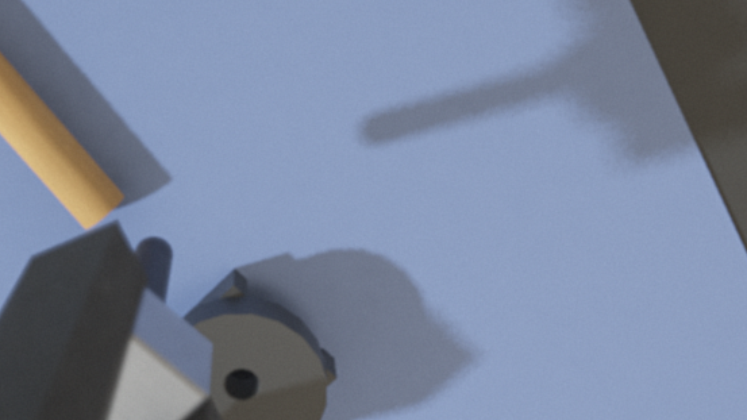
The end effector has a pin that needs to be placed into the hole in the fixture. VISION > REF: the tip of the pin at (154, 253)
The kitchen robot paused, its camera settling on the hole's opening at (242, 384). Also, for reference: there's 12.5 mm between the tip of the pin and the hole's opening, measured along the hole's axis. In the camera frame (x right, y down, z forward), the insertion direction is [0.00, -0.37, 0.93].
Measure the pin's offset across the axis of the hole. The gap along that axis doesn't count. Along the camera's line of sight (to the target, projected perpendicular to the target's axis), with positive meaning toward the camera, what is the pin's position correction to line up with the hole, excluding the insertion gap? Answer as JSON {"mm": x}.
{"mm": -25.8}
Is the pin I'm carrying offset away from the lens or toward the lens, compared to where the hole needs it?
It's offset toward the lens.
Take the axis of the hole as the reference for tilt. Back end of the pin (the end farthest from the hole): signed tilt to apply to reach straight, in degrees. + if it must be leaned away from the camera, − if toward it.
-2°
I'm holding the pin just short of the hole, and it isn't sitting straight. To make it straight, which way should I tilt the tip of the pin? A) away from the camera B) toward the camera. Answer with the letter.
A
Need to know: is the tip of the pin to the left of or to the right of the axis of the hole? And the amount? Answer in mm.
15.9 mm left
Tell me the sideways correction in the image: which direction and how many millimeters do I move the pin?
Right, 15.9 mm
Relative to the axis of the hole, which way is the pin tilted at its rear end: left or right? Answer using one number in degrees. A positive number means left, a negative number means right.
-1
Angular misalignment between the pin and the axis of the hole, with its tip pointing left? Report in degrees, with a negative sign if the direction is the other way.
+1
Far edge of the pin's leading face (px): (152, 270)
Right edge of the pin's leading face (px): (173, 255)
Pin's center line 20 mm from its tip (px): (141, 317)
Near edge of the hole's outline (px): (244, 369)
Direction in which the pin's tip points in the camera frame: [-0.02, -0.41, 0.91]
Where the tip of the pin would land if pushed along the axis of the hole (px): (162, 223)
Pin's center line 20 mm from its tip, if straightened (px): (138, 310)
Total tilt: 3°
